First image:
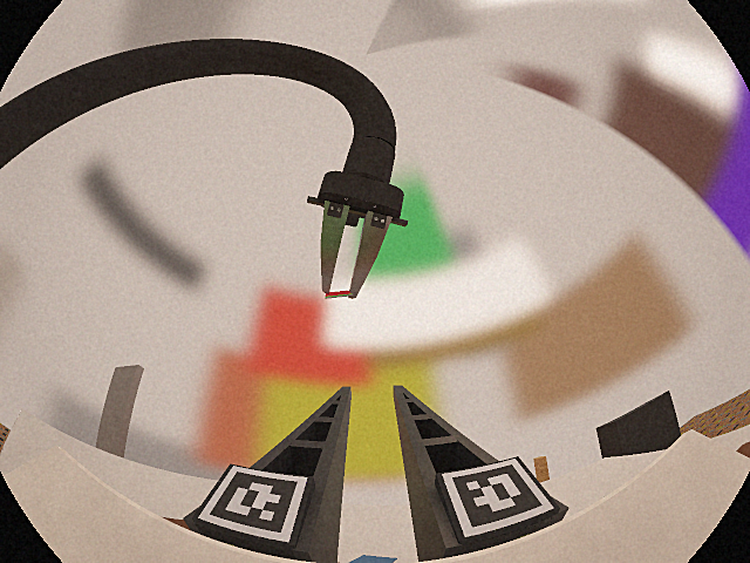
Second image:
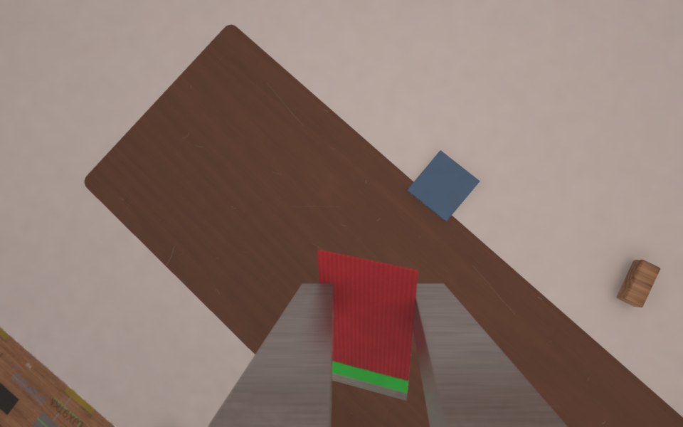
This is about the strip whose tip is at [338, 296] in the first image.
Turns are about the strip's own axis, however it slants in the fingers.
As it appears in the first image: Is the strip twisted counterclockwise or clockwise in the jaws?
counterclockwise
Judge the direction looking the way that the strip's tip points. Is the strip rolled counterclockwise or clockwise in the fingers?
clockwise
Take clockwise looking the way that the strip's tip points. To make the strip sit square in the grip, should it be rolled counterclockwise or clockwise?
counterclockwise
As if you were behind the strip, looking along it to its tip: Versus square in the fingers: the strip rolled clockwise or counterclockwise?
clockwise
